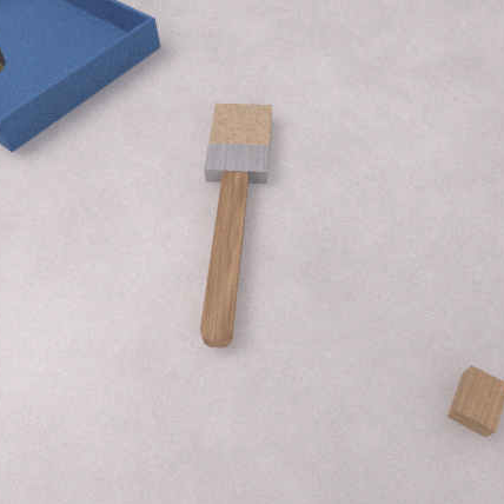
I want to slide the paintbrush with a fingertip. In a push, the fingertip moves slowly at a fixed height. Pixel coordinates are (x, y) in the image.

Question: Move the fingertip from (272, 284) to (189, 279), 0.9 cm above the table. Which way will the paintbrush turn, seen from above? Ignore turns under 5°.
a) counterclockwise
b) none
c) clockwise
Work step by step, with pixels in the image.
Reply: In the image, it goes mostly left.
The center of mass is at (234, 184).
The push's line passes below the center of mass.
Pushing left, below the center of mass, turns it clockwise.
Answer: c
